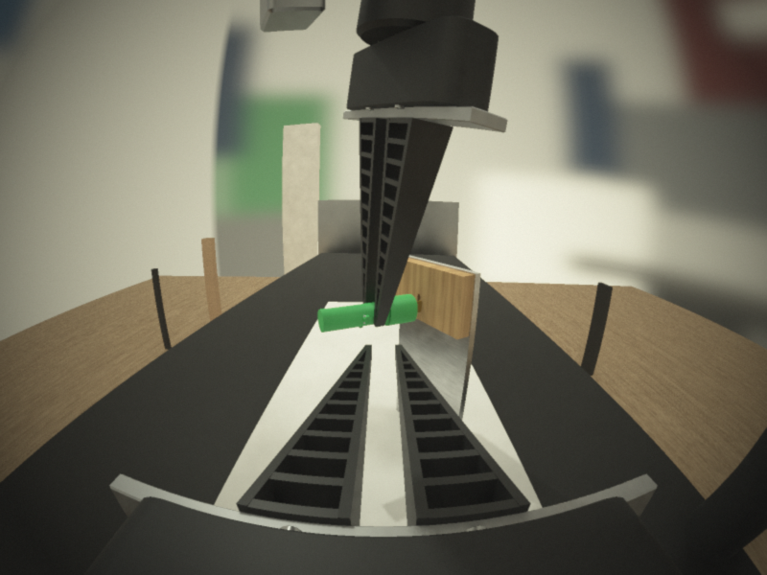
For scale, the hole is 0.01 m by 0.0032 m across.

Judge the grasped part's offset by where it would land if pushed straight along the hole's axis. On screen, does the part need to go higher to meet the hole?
Yes
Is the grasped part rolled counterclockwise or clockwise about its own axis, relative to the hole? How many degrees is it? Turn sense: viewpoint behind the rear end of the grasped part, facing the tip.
Can't tell exactly from this view: somewhere between 21° clockwise and 13° counterclockwise. I'd look again from closer, or from another side.
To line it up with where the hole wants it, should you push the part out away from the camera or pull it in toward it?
Push out
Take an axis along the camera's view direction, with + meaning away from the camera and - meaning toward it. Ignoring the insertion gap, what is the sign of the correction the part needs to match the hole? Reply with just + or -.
+
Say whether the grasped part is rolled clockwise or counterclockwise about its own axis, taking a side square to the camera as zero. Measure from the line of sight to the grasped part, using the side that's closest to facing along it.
Clockwise
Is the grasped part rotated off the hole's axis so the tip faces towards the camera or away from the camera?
Towards
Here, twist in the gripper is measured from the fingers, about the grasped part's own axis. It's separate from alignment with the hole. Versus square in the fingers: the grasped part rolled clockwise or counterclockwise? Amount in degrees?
Hard to tell from this view: probably between 2° counterclockwise and 36° counterclockwise. I'd look again from closer, or from another side.
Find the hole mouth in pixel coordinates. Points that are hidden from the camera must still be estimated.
x=418, y=301
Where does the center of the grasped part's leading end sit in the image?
x=421, y=306
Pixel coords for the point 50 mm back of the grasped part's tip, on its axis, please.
x=355, y=316
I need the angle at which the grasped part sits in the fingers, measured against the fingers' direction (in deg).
90°
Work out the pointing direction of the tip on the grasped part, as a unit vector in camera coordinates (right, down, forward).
[0.89, -0.10, 0.44]
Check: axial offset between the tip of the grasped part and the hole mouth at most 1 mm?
Yes
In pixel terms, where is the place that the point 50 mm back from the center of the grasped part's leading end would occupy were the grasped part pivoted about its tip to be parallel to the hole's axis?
x=356, y=316
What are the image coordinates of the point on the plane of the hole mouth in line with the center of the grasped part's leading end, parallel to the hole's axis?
x=421, y=306
